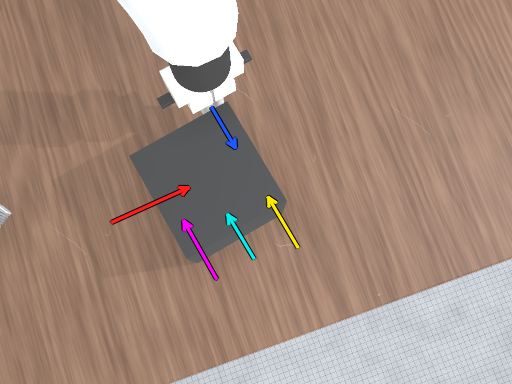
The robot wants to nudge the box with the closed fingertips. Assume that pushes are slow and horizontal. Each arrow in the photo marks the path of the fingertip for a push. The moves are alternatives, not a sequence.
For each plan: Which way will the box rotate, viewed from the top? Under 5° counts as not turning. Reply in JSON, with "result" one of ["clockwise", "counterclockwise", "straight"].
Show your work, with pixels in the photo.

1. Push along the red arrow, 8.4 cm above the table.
Center of mass: (211, 187)
Path: (112, 222) to (188, 187)
Looking along the push, its line passes 0.1 cm left of the center of mass.
That leaves almost no lever to turn it.
Answer: {"result": "straight"}

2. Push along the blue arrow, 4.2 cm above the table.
Center of mass: (211, 187)
Path: (211, 107) to (235, 147)
Looking along the push, its line passes 3.9 cm left of the center of mass.
Pushing on the left turns it clockwise.
Answer: {"result": "clockwise"}
